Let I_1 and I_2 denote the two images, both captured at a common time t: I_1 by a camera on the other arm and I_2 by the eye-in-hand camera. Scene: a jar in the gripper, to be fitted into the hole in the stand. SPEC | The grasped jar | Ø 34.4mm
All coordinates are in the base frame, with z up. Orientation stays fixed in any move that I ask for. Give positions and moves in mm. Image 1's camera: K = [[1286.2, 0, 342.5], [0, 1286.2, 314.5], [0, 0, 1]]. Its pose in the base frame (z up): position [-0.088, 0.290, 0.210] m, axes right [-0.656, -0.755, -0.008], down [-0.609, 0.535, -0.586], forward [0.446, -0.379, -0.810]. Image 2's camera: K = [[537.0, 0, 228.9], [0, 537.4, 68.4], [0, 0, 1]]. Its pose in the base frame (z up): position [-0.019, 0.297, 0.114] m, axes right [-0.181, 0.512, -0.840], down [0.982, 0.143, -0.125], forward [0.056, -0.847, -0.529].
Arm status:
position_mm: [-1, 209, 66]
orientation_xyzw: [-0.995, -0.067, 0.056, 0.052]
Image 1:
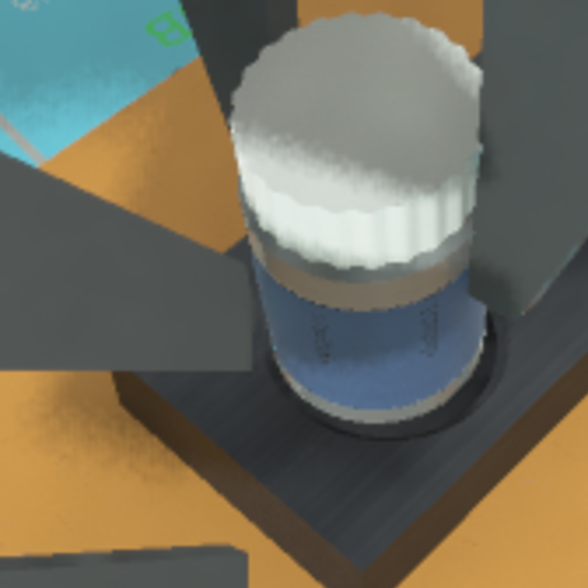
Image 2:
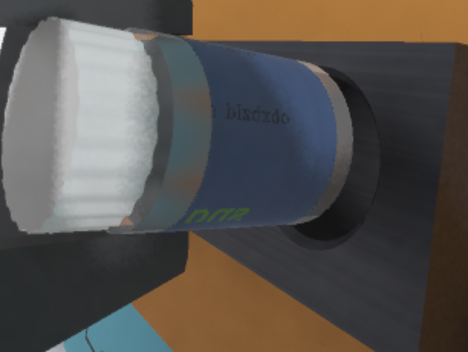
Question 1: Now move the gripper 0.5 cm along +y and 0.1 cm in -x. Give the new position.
[-2, 214, 66]
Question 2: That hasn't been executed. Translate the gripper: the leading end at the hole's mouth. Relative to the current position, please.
[5, -6, -11]
